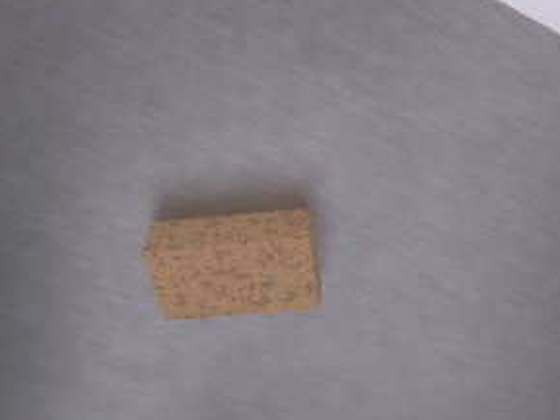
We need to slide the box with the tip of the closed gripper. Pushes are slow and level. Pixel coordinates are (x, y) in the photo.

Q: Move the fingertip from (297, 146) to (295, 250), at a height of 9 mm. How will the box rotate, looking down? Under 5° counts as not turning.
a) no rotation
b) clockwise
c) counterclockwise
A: b
